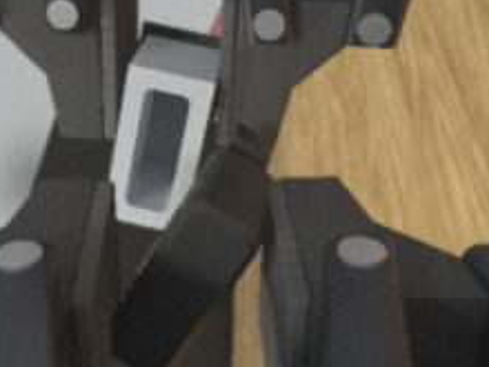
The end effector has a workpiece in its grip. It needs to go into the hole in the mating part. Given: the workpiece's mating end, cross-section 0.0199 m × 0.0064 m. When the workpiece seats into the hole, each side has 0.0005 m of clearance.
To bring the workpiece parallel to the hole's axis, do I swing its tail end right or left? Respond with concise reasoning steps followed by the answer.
Tip at [227, 178]
30 mm back along its center line: [185, 273]
If it were straight, that would be at [215, 288]
The difference has a component of 32.8 px left
At about 8.51 px/mm, that's 32.8 / 8.51 = 3.9 mm
Its tail end leans asin(3.9 / 30) = 7° that way, so its tip points right
So: right
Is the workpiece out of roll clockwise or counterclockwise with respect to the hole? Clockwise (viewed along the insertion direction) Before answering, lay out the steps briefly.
Across its tip, its midline runs from [210, 167] to [244, 189]
Matched to the hole, that would run from [207, 173] to [247, 184]
So it's rolled about 18° clockwise
So: clockwise
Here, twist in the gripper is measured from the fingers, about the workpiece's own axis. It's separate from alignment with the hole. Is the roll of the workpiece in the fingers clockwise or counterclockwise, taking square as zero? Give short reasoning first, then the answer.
Across its tip, its midline runs from [210, 167] to [244, 189]
Square in the fingers, that would run from [207, 177] to [247, 180]
So it's rolled about 30° clockwise
So: clockwise
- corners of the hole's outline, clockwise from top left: [145, 87], [192, 97], [167, 214], [123, 204]
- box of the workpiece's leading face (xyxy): [182, 122, 275, 231]
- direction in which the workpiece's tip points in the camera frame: [0.22, -0.34, 0.91]
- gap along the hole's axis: 2.4 mm
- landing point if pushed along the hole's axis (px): [228, 172]
